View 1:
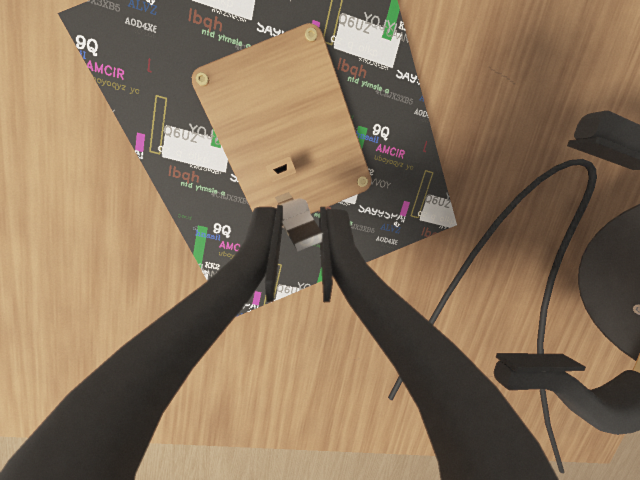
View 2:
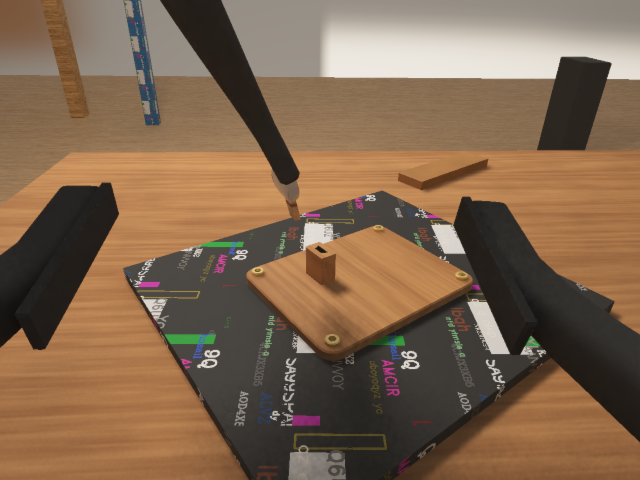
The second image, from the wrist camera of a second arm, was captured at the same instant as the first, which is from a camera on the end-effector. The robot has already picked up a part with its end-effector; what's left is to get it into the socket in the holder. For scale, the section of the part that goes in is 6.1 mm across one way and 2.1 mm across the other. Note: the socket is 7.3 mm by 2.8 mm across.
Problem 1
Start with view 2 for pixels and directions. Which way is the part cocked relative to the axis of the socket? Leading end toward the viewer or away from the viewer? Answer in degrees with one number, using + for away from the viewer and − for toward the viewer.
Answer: +15.8
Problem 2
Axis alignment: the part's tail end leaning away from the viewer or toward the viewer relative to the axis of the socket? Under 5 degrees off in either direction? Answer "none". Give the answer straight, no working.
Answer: toward
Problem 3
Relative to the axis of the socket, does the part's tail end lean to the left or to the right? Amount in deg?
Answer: left, 10.7 degrees
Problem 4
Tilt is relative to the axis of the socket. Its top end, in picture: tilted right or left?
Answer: left
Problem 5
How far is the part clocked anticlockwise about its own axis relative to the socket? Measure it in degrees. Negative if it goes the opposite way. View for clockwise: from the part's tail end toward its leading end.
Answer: -3.7
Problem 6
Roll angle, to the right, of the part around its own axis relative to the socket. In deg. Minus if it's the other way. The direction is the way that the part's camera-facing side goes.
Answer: -3.7
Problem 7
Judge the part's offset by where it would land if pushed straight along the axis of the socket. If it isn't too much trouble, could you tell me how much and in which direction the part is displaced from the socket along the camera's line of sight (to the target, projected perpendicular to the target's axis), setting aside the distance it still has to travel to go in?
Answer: 3.3 mm toward the camera
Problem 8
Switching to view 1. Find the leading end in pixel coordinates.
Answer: (282, 196)
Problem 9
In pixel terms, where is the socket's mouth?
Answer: (281, 169)
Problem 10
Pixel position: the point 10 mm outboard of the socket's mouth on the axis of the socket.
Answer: (280, 169)
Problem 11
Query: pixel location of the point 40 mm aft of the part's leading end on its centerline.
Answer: (309, 242)
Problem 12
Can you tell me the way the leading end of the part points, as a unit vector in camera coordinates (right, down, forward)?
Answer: [-0.32, -0.45, 0.84]
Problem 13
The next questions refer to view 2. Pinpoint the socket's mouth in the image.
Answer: (320, 249)
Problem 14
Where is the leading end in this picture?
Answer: (295, 217)
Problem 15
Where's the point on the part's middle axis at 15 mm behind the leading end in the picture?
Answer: (286, 188)
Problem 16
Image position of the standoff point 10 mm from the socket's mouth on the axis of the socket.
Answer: (321, 229)
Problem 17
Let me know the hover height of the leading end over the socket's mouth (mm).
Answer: 17.3 mm
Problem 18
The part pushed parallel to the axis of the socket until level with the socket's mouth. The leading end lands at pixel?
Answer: (295, 254)
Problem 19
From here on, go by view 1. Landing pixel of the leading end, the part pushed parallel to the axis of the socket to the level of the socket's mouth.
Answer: (283, 193)
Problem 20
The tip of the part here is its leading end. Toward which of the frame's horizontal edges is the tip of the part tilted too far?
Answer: Toward the top edge
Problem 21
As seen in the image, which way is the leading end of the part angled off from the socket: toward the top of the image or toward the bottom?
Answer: top
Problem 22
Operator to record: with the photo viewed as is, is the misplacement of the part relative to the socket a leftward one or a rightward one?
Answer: Rightward
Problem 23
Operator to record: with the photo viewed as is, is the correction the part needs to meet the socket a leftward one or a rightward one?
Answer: Leftward
